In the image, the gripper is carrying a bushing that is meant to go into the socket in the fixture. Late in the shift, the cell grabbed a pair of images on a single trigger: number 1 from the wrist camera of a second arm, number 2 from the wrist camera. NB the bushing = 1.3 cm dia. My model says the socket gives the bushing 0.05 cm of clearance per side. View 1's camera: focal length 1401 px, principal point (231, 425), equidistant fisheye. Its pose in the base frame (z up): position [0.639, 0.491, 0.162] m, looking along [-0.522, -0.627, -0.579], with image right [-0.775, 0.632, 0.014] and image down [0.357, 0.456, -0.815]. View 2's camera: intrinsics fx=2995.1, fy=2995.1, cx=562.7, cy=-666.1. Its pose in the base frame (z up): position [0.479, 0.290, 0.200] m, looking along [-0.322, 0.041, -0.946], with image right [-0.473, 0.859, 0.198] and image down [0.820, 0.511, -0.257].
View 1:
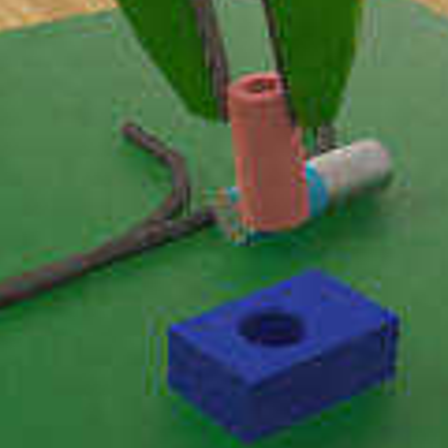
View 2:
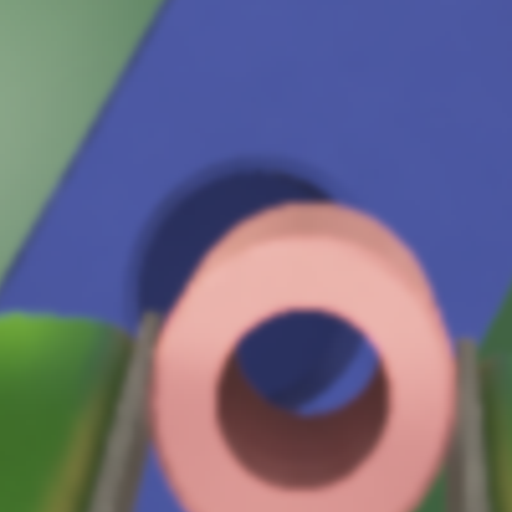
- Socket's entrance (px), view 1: (273, 326)
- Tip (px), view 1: (276, 215)
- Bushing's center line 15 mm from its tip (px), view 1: (268, 144)
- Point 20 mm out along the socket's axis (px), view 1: (276, 239)
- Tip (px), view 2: (309, 336)
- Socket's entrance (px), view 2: (257, 293)
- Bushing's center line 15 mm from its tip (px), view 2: (306, 368)
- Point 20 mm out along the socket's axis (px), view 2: (296, 311)
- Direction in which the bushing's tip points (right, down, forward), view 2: [-0.07, 0.23, 0.97]
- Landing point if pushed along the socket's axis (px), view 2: (257, 310)
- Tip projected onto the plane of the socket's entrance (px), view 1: (272, 328)
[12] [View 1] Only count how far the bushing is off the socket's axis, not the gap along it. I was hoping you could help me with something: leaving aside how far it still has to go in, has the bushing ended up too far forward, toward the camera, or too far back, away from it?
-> forward
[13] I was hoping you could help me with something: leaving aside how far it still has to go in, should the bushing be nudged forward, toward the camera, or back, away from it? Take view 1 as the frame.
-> back
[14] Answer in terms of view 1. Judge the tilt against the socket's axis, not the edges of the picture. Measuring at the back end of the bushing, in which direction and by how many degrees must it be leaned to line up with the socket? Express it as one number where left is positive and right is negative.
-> -7.5°
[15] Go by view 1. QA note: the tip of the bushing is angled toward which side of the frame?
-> Right
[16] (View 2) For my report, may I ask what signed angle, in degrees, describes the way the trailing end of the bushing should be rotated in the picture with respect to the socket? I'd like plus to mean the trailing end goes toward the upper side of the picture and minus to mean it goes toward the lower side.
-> +2.0°
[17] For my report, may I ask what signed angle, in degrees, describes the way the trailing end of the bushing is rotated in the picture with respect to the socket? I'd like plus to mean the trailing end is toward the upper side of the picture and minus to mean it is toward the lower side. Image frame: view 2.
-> -2.0°
